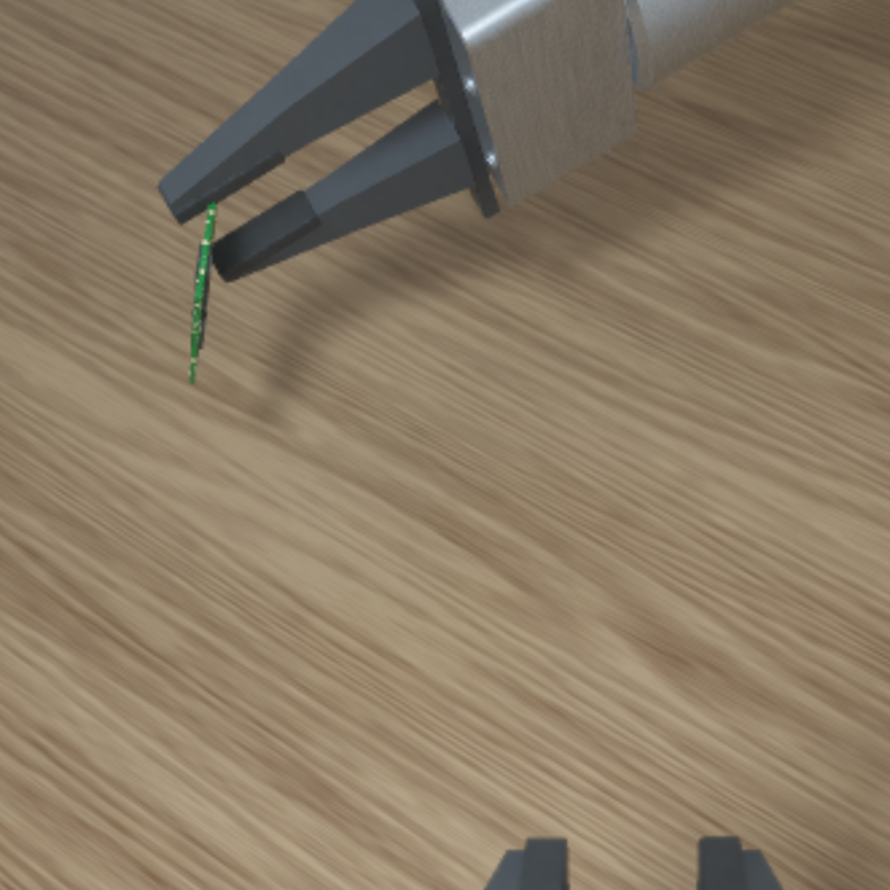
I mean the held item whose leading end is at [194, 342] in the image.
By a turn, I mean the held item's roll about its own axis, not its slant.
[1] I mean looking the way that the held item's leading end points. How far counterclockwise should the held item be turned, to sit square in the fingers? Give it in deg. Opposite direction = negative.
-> -24.9
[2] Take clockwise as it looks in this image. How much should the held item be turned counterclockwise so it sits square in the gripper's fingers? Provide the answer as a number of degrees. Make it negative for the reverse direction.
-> 24.9
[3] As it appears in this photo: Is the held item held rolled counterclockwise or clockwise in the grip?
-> Clockwise
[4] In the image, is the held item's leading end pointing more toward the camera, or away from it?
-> Toward
